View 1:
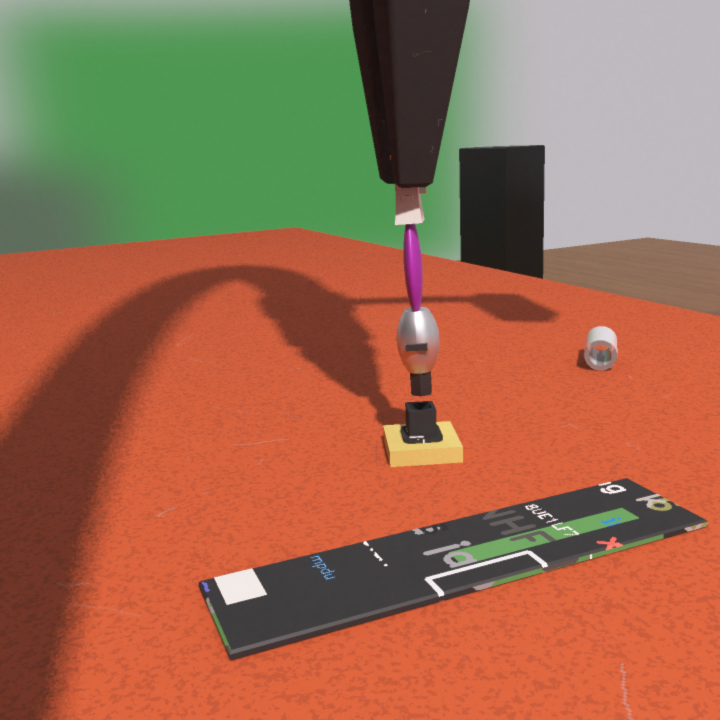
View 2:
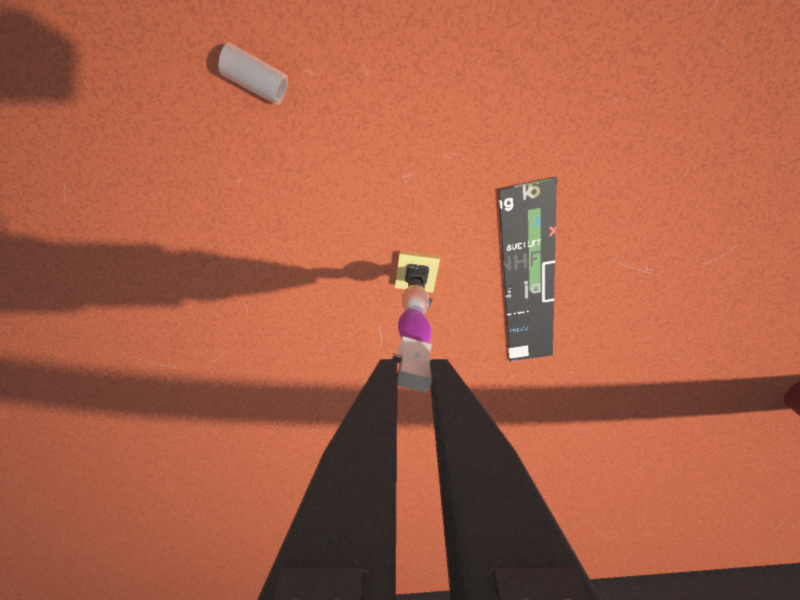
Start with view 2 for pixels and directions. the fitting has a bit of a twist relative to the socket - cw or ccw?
cw
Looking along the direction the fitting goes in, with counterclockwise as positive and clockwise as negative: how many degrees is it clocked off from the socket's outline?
-11°
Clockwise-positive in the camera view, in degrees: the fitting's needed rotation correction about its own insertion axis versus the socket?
-11°
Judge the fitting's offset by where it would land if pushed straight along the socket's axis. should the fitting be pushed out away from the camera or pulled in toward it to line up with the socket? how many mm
pushed out away from the camera, 0.9 mm
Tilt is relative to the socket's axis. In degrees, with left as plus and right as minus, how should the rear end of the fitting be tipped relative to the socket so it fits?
-2°
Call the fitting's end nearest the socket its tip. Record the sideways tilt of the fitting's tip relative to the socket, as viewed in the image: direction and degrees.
Right, 2°
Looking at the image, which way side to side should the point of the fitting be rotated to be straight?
Left
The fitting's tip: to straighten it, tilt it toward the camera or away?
Away, by 2°.
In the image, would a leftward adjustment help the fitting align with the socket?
No
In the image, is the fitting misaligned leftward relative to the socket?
Yes
